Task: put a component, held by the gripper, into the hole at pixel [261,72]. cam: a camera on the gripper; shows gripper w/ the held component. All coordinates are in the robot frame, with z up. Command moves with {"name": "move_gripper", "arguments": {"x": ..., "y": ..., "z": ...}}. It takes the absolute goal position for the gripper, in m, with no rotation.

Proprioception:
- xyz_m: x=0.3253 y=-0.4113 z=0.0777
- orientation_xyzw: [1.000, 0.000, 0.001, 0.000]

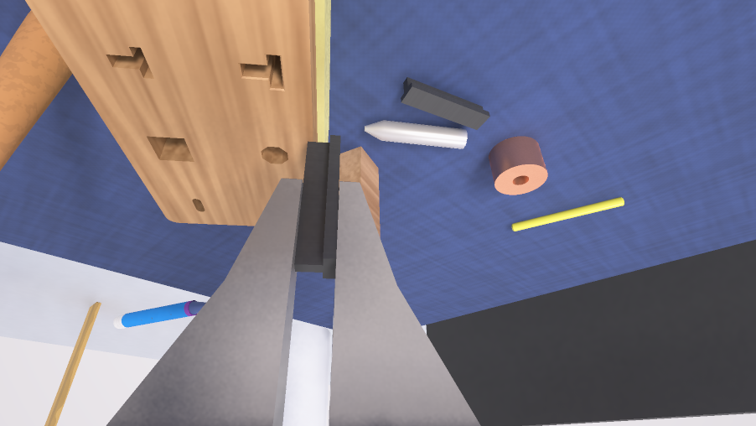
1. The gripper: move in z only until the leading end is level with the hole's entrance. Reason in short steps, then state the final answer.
Now at x=0.3253 y=-0.4113 z=0.0777
Move by x=0.0000 y=0.0000 z=-0.0019
x: 0.3253 + 0.0000 = 0.3253
y: -0.4113 + 0.0000 = -0.4113
z: 0.0777 - 0.0019 = 0.0758
=> {"name": "move_gripper", "arguments": {"x": 0.3253, "y": -0.4113, "z": 0.0758}}
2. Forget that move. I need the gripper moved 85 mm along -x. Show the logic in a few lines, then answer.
Now at x=0.3253 y=-0.4113 z=0.0777
Move by x=-0.0850 y=0.0000 z=0.0000
x: 0.3253 - 0.0850 = 0.2403
y: -0.4113 + 0.0000 = -0.4113
z: 0.0777 + 0.0000 = 0.0777
=> {"name": "move_gripper", "arguments": {"x": 0.2403, "y": -0.4113, "z": 0.0777}}
